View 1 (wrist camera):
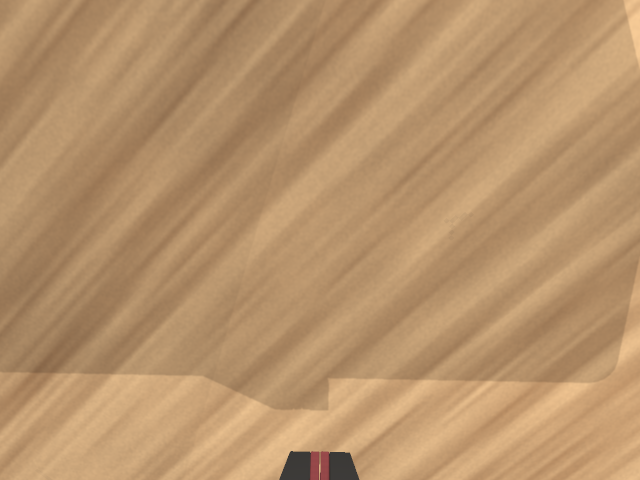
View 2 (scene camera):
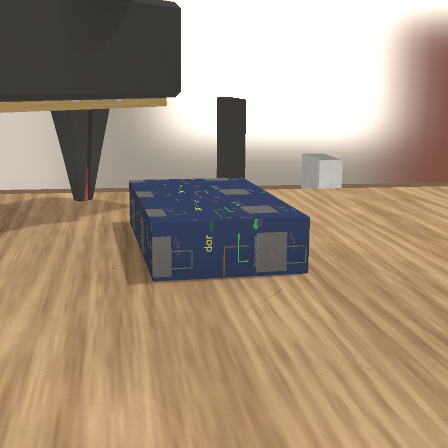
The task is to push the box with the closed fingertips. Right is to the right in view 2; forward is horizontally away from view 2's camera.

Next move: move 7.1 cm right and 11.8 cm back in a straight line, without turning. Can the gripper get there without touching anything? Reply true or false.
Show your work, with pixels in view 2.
Path of the gripper's tip: [83, 200] to [187, 246]
Height above the table: 1.3 cm to 1.3 cm
After 5.9 cm, a finger hits the box at [135, 191].
Answer: false
